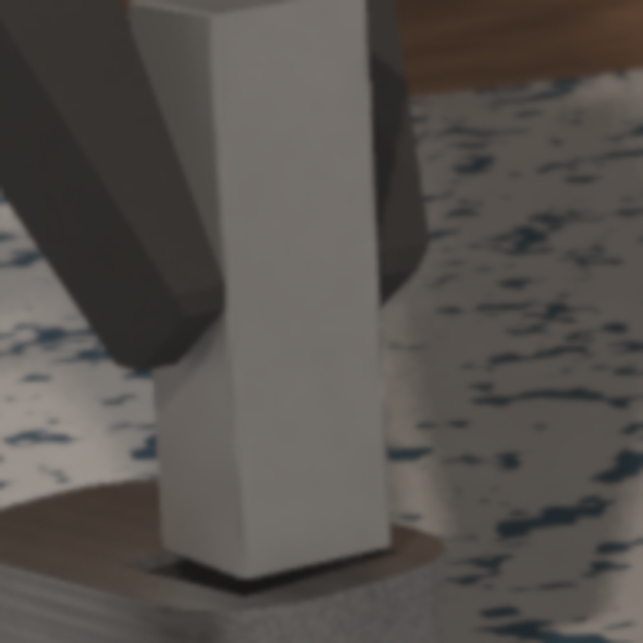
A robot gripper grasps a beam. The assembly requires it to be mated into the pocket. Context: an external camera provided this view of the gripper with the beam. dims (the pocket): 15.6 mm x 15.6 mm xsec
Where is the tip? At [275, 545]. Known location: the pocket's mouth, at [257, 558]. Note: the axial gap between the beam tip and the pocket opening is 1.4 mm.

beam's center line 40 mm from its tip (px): [251, 95]
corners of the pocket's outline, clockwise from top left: [132, 564], [268, 525], [385, 552], [245, 593]
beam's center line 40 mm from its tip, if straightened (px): [251, 95]
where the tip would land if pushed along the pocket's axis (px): [276, 560]
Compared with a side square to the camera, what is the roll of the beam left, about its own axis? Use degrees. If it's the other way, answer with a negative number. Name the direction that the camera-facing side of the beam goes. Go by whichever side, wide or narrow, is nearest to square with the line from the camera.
-30
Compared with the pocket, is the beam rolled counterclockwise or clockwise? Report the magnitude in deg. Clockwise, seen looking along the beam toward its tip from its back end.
clockwise, 9°
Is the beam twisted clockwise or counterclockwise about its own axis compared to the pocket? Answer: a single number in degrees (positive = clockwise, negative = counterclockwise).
9
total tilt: 0°
